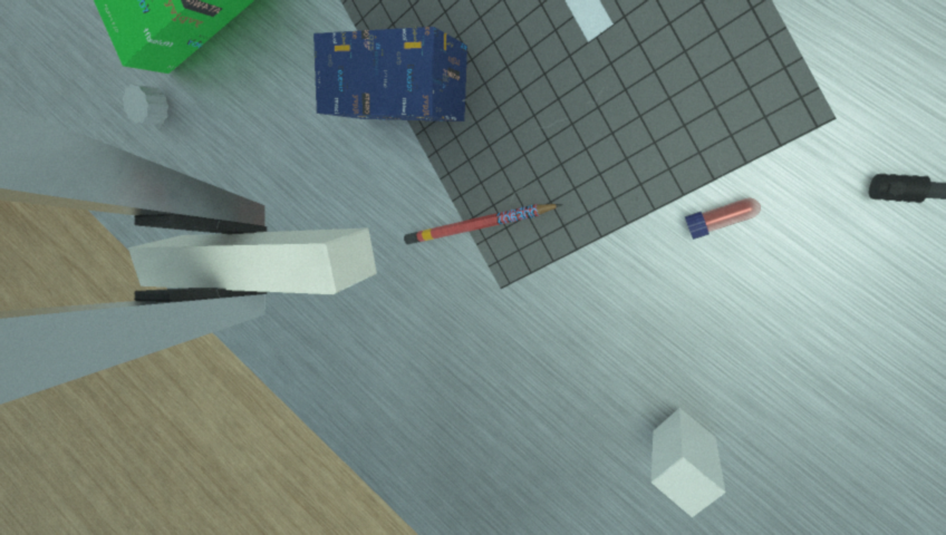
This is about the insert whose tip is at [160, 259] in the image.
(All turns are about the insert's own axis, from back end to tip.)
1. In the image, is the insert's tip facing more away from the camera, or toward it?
Away
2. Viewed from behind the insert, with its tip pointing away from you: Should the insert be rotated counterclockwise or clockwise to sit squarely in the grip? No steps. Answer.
Clockwise
